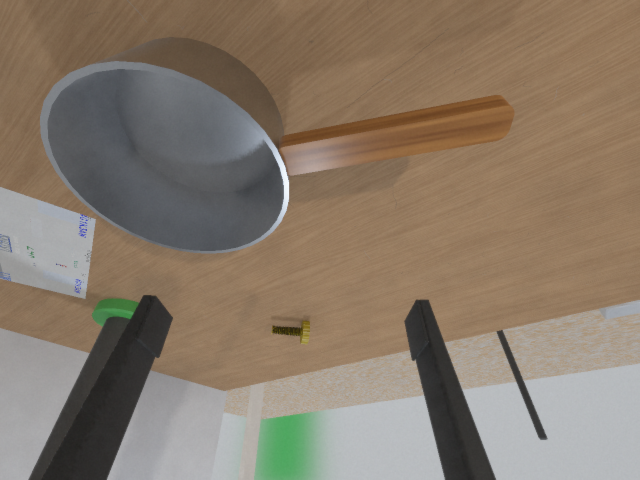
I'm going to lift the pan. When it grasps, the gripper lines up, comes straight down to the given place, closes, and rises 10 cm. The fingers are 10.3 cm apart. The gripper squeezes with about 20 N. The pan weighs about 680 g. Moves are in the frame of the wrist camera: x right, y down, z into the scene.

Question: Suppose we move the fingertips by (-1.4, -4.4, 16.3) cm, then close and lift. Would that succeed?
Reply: No

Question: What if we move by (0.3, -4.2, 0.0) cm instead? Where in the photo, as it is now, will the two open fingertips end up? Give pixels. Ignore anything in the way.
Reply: (172, 205) and (416, 211)

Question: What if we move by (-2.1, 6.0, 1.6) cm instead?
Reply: (138, 427) and (356, 428)

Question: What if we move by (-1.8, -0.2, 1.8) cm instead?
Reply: (147, 294) and (361, 297)
